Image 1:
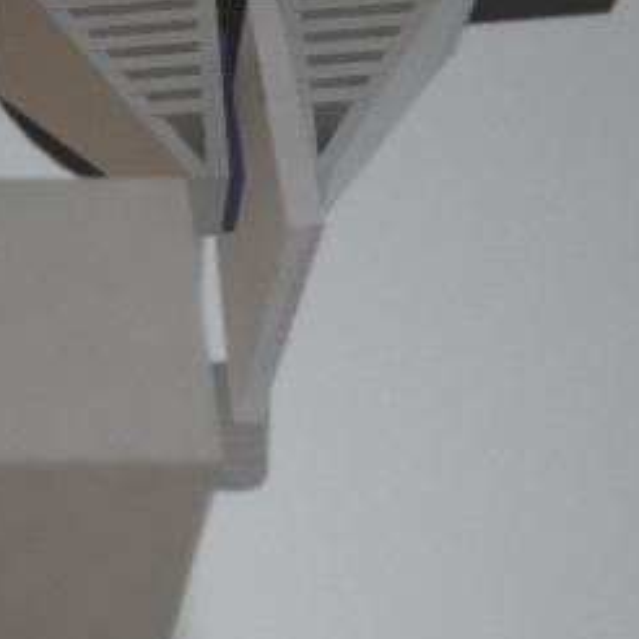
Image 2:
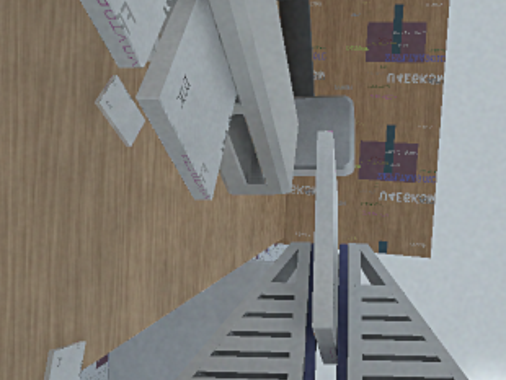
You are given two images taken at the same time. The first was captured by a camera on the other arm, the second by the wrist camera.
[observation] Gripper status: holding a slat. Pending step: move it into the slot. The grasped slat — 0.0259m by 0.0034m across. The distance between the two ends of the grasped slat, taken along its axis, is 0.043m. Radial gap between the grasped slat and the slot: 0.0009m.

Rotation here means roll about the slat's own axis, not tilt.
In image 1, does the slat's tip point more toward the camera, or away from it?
toward

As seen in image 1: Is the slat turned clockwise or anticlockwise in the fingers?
clockwise
